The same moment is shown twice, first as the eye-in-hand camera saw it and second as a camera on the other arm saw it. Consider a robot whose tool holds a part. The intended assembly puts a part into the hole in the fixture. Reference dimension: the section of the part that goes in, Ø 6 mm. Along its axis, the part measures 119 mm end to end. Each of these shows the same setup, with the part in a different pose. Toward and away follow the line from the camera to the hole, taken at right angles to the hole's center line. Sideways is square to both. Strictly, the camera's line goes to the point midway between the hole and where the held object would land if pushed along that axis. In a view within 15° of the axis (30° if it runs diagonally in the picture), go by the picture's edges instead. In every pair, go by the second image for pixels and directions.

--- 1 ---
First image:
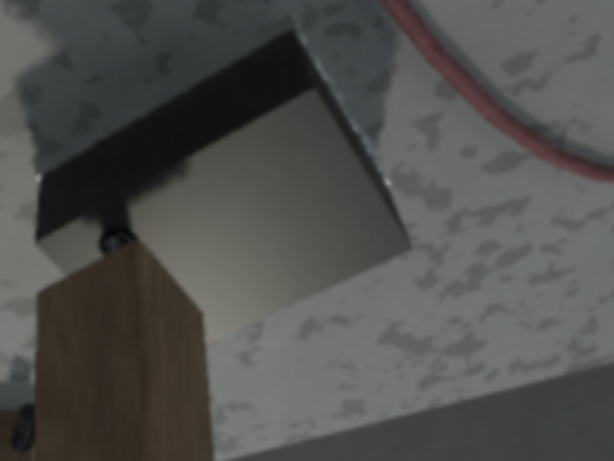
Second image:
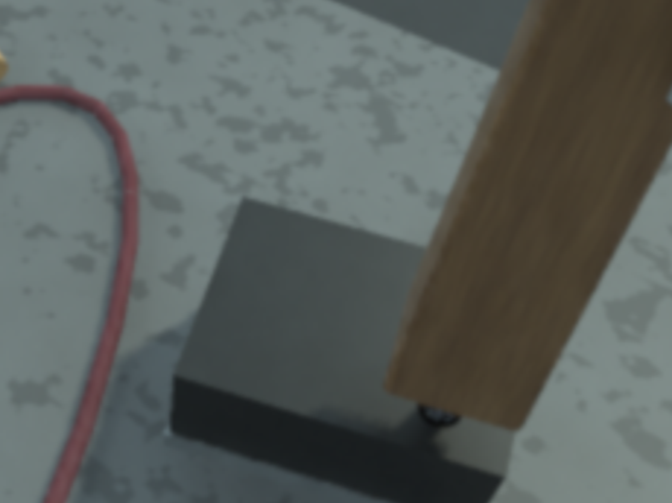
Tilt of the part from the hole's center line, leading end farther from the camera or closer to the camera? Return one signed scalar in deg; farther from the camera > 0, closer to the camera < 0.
0

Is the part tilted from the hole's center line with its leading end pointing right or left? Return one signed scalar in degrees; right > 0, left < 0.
0
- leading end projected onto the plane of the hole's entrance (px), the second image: (440, 408)
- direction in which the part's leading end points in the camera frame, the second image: [-0.02, 0.54, 0.84]

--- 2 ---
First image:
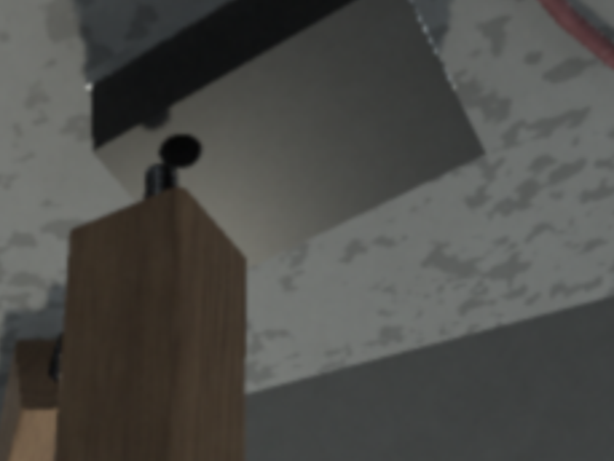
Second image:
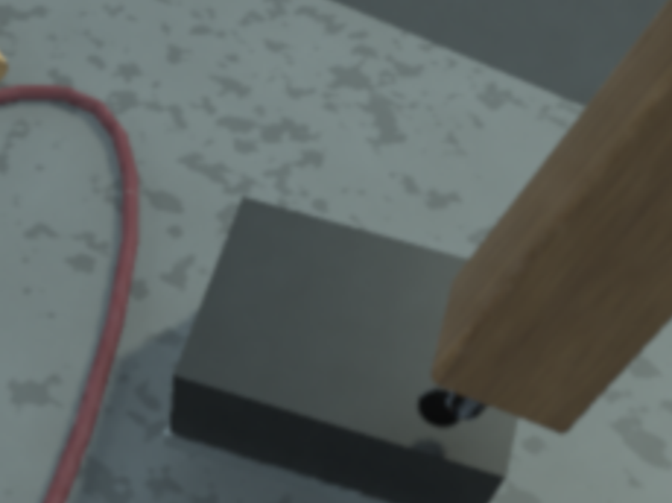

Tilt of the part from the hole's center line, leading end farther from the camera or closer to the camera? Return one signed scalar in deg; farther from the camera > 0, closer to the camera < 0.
-6

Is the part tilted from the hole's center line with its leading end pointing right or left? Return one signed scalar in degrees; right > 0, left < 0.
-8
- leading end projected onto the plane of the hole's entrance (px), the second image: (454, 425)
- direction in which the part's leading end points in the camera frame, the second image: [-0.19, 0.54, 0.82]

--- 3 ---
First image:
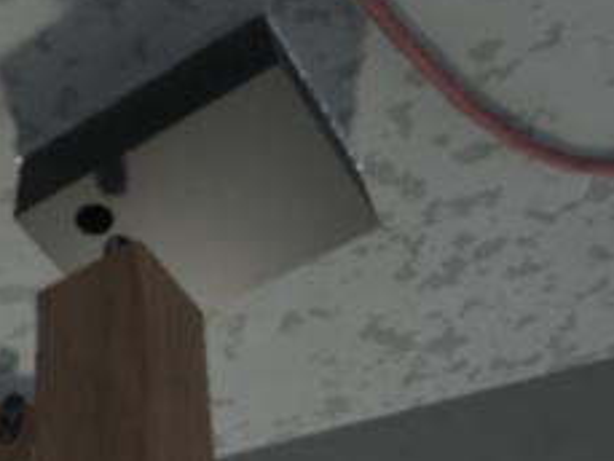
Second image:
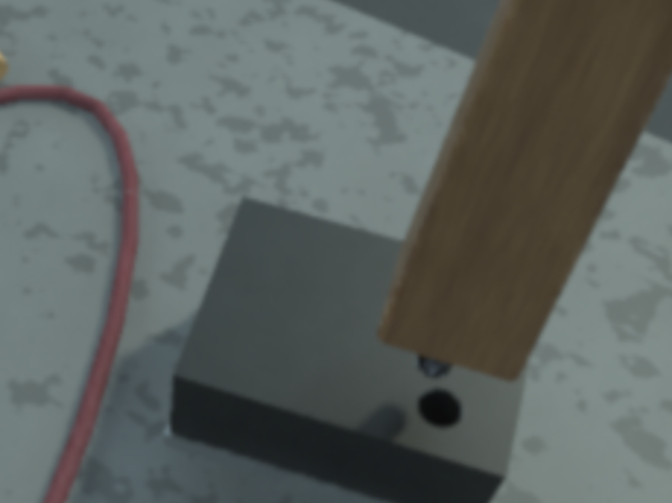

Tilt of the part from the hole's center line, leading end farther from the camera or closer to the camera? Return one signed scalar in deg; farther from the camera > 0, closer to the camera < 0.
-2

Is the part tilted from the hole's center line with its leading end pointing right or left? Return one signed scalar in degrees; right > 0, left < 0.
0
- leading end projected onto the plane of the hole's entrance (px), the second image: (423, 387)
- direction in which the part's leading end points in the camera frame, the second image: [-0.04, 0.57, 0.82]

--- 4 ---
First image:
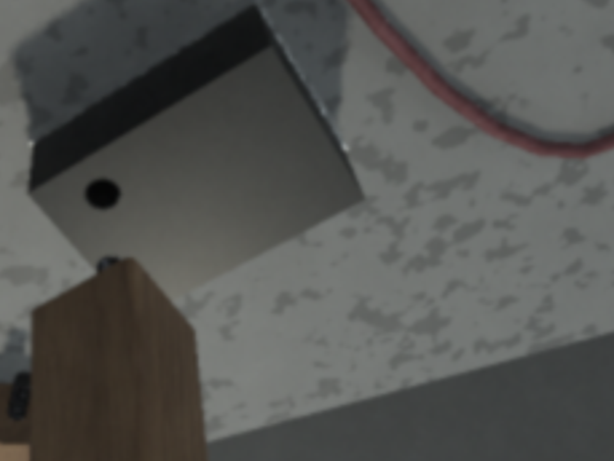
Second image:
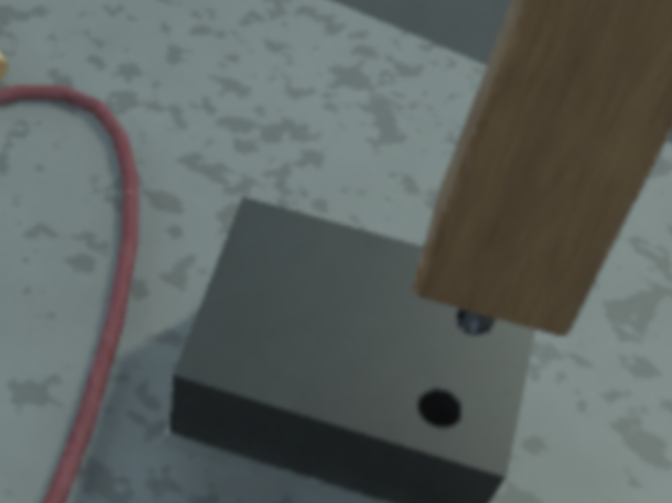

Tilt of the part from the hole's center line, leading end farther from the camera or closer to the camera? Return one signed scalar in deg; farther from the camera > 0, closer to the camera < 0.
-1

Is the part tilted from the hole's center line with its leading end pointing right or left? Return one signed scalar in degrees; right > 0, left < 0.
1
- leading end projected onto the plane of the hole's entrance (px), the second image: (438, 399)
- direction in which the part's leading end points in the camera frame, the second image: [-0.01, 0.55, 0.83]

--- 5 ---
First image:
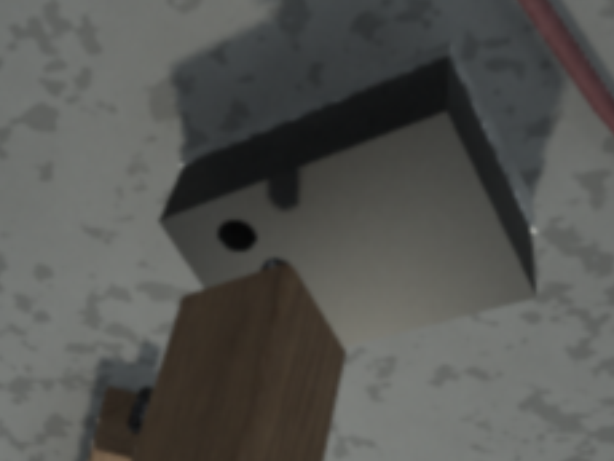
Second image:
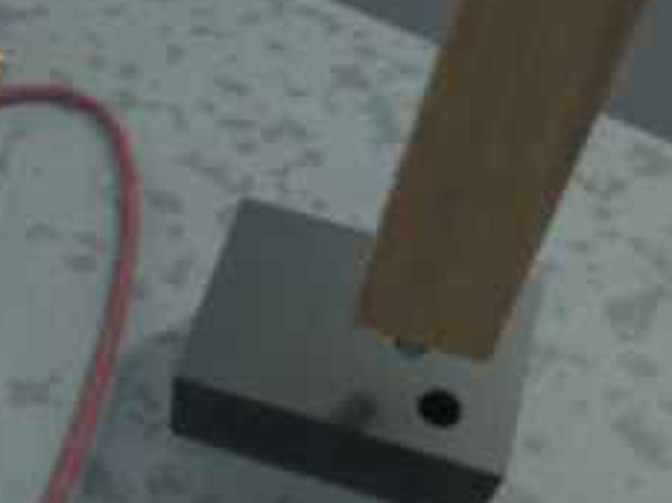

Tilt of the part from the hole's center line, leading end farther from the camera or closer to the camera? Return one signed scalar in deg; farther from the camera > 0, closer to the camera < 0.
0

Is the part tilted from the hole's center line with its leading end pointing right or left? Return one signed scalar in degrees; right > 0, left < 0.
0
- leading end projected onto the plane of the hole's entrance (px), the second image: (400, 372)
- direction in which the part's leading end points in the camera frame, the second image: [-0.02, 0.54, 0.84]

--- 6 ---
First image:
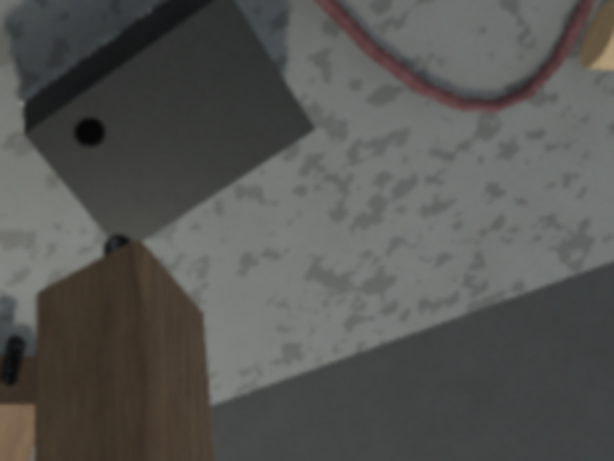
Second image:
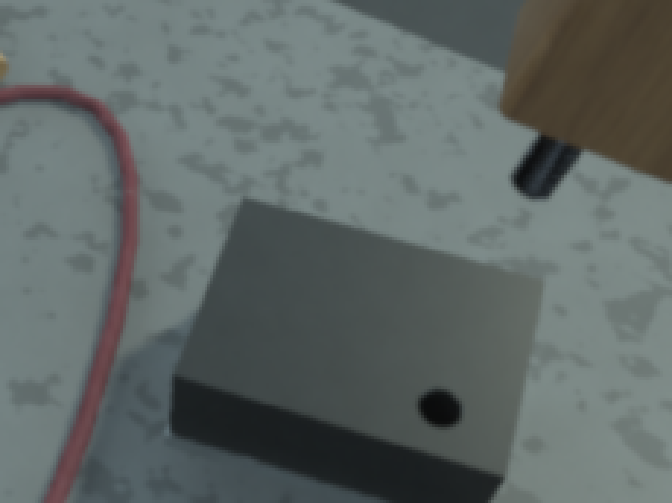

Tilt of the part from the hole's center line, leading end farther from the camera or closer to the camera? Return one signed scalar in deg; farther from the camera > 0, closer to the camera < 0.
-7

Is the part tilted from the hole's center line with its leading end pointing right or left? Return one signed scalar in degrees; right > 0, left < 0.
-8
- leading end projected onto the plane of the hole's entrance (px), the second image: (430, 407)
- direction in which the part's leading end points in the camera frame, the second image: [-0.20, 0.56, 0.80]
